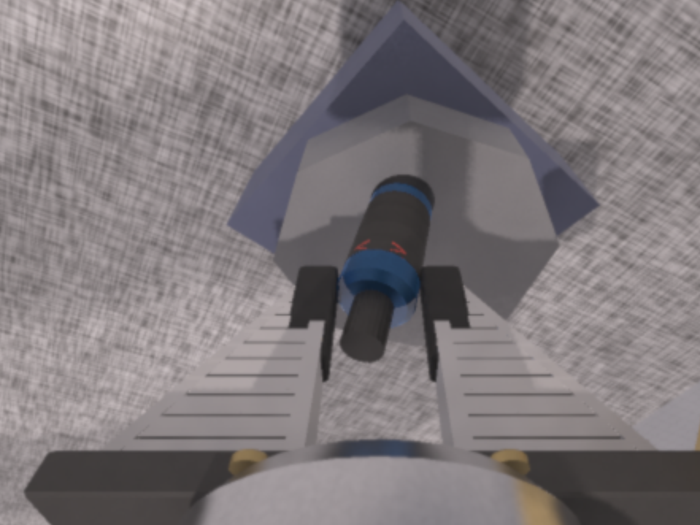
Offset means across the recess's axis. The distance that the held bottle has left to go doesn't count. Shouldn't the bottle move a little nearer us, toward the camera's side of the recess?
No
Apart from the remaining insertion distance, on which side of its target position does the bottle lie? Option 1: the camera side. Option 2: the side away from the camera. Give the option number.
1
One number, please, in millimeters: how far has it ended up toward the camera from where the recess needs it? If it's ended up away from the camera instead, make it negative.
+2.9 mm
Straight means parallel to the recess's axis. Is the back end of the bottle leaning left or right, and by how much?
Left, 11°
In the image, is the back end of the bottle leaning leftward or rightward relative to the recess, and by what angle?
Leftward, 11°
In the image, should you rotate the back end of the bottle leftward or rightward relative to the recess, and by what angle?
Rightward, 11°
